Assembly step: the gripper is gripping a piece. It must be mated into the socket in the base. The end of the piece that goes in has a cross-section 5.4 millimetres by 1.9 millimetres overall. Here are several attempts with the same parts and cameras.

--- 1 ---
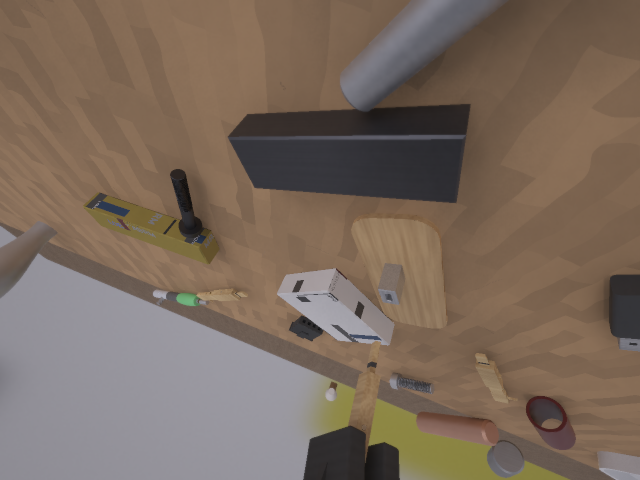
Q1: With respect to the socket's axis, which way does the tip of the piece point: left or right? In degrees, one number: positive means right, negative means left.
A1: -3.0

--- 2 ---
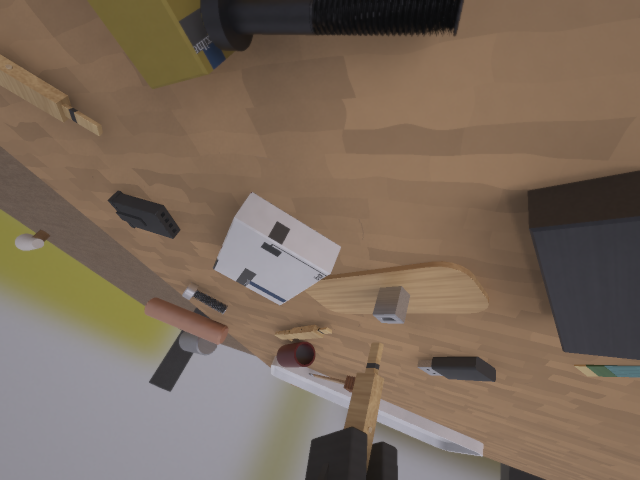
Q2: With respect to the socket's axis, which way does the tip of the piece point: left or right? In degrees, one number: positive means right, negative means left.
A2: -2.3

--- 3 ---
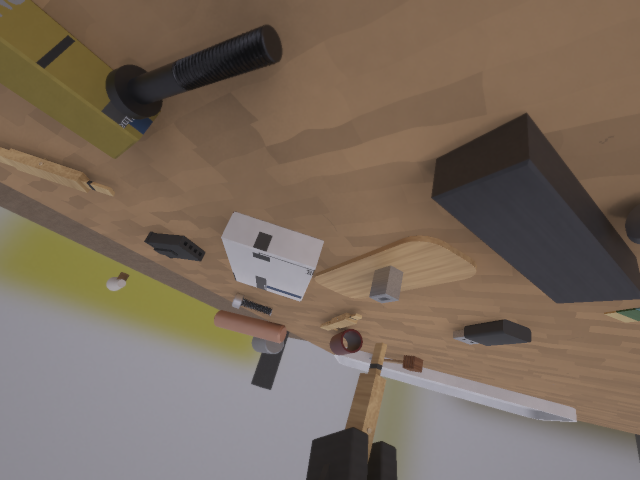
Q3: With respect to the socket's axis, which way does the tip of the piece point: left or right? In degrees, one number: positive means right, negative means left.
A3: +3.7

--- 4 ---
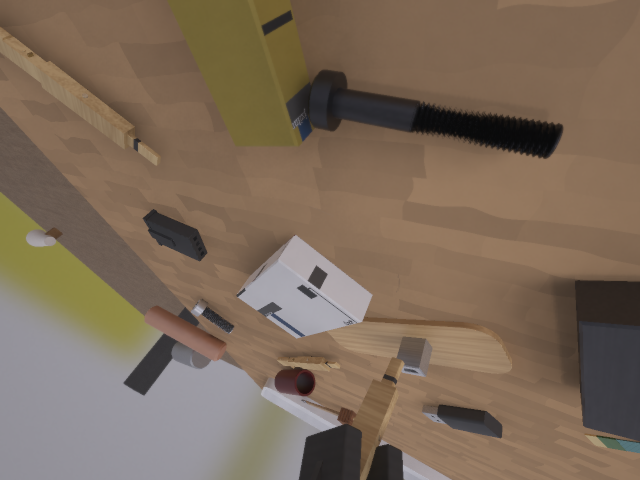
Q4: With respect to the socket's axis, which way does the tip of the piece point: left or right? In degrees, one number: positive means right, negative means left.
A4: +6.0

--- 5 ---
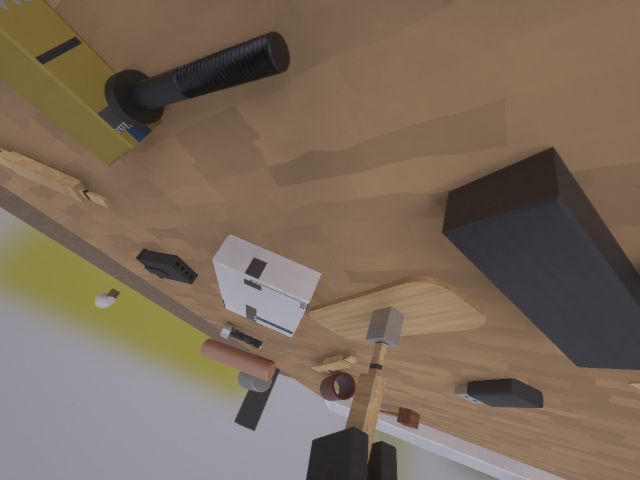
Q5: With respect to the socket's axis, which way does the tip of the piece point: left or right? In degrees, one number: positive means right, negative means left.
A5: 0.0

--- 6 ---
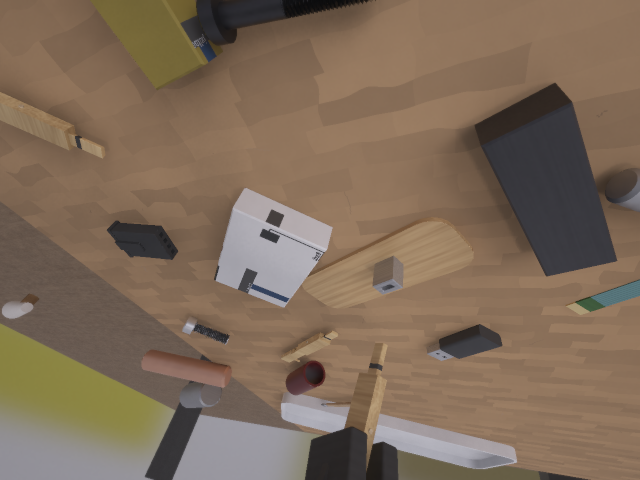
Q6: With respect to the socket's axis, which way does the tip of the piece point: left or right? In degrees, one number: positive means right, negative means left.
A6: +9.7
